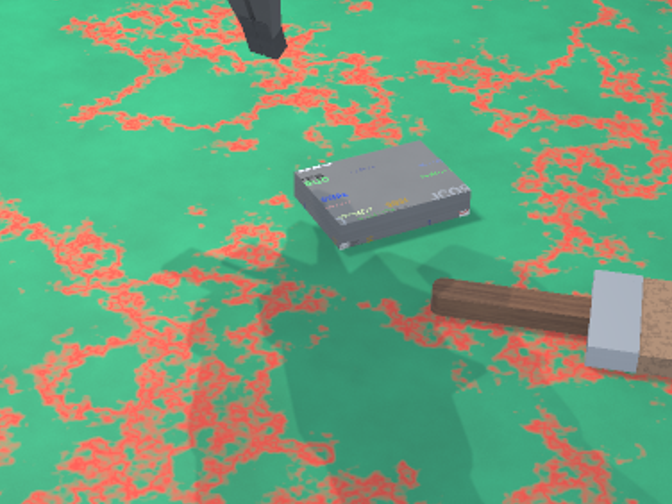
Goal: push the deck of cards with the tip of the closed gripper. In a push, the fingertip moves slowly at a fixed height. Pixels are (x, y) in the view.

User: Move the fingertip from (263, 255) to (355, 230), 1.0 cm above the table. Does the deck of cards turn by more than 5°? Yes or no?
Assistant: Yes

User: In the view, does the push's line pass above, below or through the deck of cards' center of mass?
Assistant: Below it

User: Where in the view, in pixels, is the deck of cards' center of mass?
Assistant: (381, 192)

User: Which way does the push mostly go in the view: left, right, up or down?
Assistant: right
